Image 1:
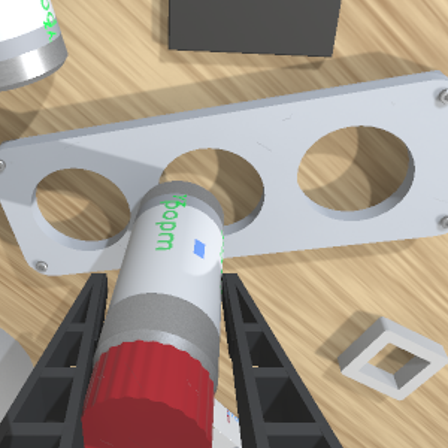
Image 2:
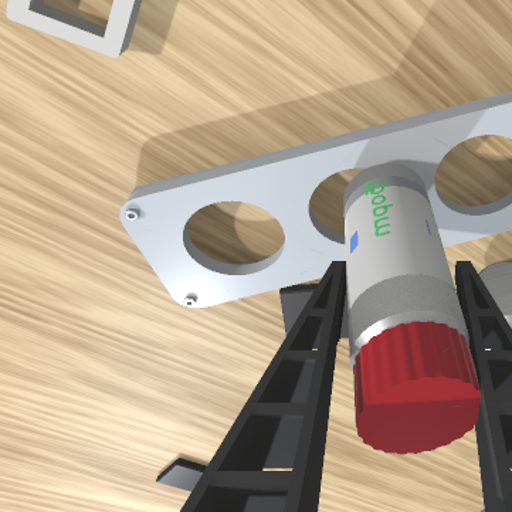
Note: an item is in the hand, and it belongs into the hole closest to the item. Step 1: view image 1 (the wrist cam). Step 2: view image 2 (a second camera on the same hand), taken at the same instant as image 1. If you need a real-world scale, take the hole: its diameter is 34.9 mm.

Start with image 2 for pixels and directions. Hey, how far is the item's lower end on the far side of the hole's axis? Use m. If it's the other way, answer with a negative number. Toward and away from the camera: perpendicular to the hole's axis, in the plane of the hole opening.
-0.0069

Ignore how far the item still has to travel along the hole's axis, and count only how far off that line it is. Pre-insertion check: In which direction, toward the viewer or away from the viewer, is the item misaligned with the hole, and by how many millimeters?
Toward the viewer, 6.9 mm

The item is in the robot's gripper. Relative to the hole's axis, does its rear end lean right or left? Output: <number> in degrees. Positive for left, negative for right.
-2

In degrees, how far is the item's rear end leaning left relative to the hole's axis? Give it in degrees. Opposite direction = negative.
-2

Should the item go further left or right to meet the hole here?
left

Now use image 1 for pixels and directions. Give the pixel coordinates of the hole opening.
(210, 194)

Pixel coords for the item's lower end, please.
(181, 213)

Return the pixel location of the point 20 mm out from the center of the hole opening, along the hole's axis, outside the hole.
(209, 236)

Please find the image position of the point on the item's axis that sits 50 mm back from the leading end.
(159, 346)

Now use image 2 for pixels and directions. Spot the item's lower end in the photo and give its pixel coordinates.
(384, 193)

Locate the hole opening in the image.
(358, 208)

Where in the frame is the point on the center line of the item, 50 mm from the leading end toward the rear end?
(406, 324)

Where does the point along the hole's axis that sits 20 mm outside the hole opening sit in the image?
(359, 251)

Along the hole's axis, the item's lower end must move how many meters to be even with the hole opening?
0.0015 m

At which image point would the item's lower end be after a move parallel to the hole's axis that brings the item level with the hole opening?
(384, 190)

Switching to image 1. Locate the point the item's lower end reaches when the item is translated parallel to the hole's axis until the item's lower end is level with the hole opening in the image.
(181, 210)
